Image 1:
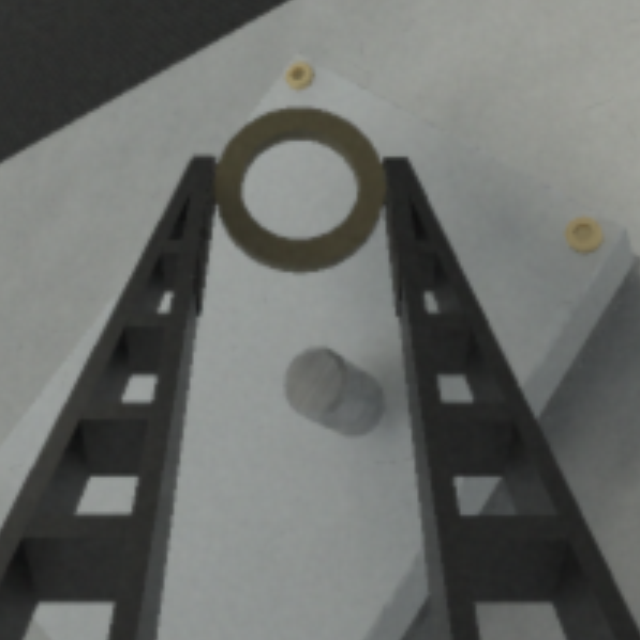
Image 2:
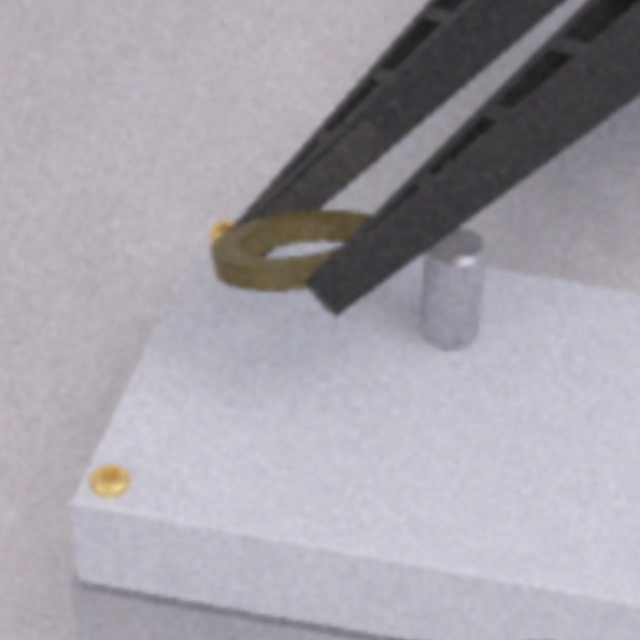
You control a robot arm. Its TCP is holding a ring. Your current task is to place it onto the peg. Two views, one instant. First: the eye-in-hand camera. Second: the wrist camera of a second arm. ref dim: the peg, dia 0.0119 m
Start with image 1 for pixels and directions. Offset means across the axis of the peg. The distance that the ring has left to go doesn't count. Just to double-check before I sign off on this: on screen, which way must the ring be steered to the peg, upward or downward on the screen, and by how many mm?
Downward, 32 mm
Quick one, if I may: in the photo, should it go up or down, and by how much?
Down, 32 mm
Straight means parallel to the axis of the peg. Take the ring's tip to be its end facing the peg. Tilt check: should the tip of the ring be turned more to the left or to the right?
right
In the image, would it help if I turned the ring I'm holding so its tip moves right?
Yes
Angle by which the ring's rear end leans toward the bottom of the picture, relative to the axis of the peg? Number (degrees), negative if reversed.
0
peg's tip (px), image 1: [313, 380]
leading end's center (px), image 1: [299, 192]
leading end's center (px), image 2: [302, 261]
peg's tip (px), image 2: [457, 242]
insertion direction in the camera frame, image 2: [-0.10, 0.70, 0.70]
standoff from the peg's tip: 6 mm
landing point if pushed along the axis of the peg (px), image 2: [301, 286]
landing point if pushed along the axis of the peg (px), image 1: [310, 202]
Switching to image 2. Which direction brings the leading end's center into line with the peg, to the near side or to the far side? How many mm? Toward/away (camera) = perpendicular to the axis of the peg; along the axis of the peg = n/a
far side, 16 mm
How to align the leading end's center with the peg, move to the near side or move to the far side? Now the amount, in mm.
far side, 16 mm
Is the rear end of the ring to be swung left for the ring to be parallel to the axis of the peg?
no
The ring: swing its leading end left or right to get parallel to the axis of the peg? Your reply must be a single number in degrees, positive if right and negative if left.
-10
